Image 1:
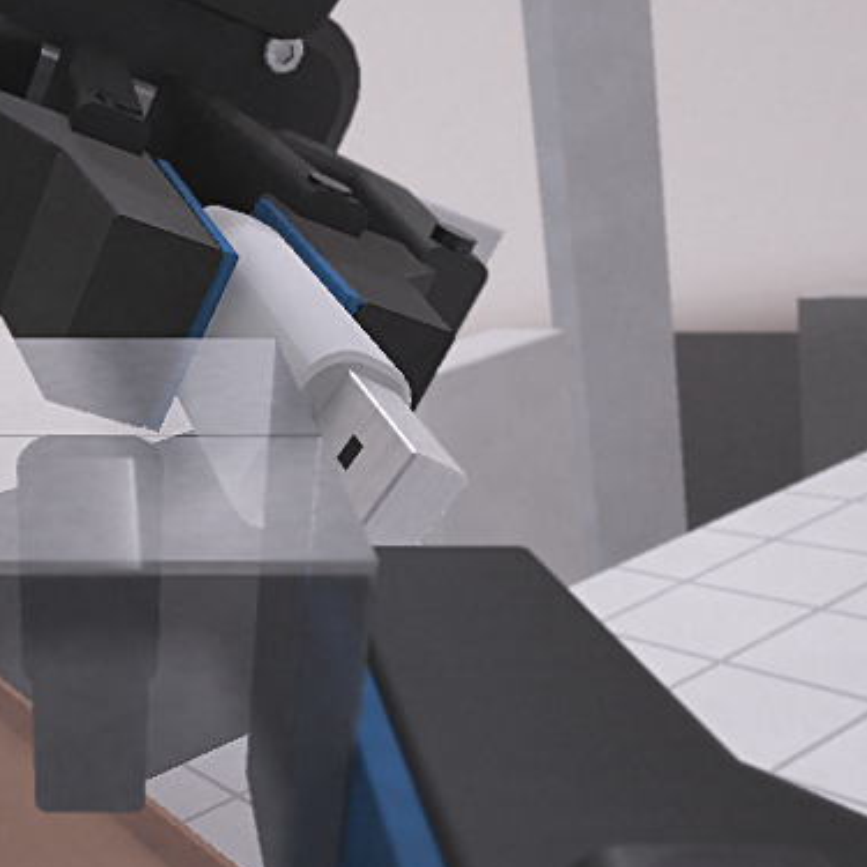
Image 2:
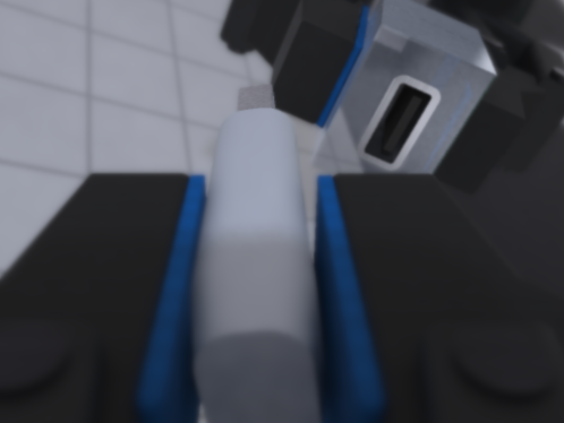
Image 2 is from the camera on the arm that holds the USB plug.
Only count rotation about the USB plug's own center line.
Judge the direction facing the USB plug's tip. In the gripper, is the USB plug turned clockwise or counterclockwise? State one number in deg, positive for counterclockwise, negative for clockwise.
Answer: -8
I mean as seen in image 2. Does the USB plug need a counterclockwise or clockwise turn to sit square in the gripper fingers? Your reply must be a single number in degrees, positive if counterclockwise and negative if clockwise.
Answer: -8
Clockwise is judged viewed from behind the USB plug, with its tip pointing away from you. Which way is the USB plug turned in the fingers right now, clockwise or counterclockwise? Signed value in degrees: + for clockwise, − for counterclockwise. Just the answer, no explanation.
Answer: -8
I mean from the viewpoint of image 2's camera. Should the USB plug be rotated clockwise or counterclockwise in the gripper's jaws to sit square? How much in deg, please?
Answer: Clockwise, 8°
